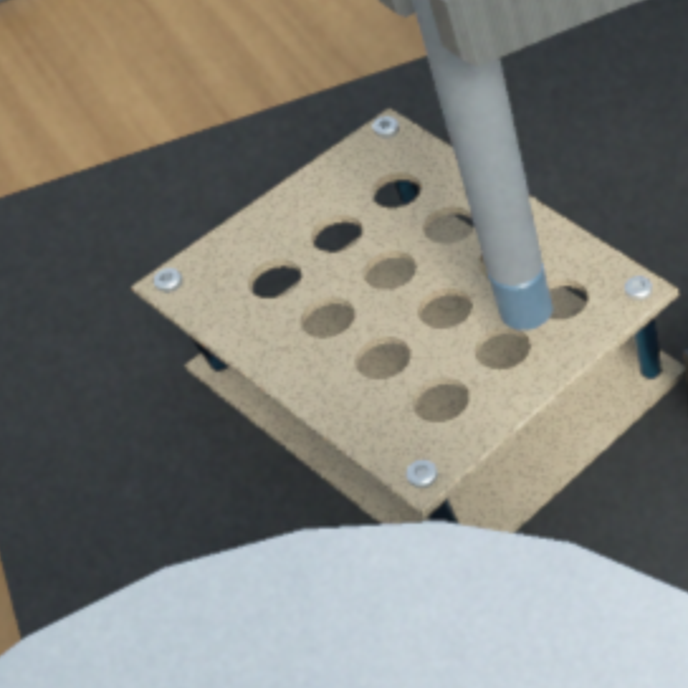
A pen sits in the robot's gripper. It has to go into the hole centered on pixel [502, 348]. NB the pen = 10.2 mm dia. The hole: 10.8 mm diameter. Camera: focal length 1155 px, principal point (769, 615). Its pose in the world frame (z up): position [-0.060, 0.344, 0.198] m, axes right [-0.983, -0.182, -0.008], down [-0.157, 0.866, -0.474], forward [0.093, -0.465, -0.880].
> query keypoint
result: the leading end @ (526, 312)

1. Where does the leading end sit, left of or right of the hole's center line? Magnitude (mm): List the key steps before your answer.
Leading end at (526, 312), hole at (502, 348)
Gap along the axis ≈ 4.5 mm
Pushed straight in, it lands at (530, 328)
Its miss has a component of 32.4 px right
Scale that way ≈ 5.19 px/mm
Offset = 32.4 / 5.19 = 6.2 mm
Final answer: right, 6.2 mm
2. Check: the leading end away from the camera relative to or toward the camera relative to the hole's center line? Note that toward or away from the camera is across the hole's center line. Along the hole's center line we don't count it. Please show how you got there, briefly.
Leading end at (526, 312), hole at (502, 348)
Gap along the axis ≈ 4.5 mm
Pushed straight in, it lands at (530, 328)
Its miss has a component of 11.9 px away from the camera
Scale that way ≈ 3.89 px/mm
Offset = 11.9 / 3.89 = 3.1 mm
Final answer: away
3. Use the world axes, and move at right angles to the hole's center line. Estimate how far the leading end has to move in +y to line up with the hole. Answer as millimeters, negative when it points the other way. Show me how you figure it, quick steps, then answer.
Move right ≈ -6.2 mm, along [-0.88, -0.48, 0.00]
Move away from the camera ≈ -3.1 mm, along [0.48, -0.88, 0.00]
y: -6.2 × -0.48 + -3.1 × -0.88 = 5.7 mm
Final answer: +5.7
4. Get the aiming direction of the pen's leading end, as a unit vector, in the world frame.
[0.04, -0.04, -1.00]
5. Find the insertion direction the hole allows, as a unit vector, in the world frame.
[0.00, 0.00, -1.00]
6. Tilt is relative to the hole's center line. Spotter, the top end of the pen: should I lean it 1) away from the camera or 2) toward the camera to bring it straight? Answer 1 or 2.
1
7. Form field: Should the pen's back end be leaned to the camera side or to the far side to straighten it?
The back end should be leaned 3° to the far side.
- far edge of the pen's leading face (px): (521, 296)
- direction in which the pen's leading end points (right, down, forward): [-0.02, 0.44, 0.90]
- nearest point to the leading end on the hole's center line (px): (497, 332)
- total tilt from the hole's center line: 3°
